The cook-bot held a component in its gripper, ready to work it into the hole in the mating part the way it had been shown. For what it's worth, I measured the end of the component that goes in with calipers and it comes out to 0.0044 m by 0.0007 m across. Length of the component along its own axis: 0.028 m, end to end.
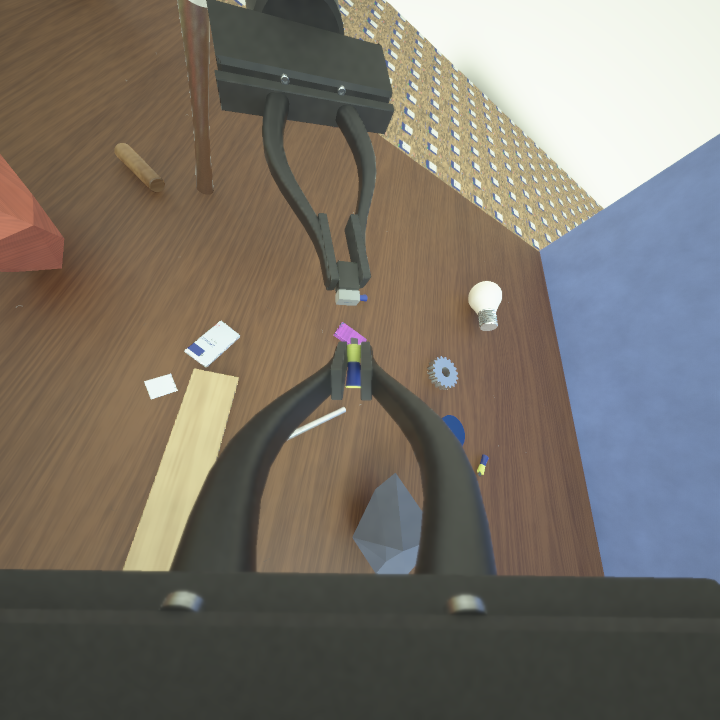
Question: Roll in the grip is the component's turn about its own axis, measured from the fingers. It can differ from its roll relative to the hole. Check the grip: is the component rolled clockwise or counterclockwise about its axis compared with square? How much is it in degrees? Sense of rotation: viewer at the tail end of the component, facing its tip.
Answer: Unclear from this view: somewhere between 58° clockwise and 2° counterclockwise. I'd look again from closer, or from another side.
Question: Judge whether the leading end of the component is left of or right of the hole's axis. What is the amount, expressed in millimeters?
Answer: right, 3 mm
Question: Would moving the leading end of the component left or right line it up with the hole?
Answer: left
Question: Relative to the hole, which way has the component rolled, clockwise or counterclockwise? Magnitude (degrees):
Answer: Hard to tell from this view: probably between 41° clockwise and 19° counterclockwise. I'd look again from closer, or from another side.
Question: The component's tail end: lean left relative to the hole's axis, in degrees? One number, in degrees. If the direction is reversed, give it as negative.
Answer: 4
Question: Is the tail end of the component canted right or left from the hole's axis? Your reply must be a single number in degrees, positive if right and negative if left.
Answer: -4
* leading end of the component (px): x=354, y=338
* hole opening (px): x=347, y=302
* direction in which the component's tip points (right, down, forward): [0.01, -0.97, 0.25]
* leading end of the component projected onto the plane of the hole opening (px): x=352, y=301
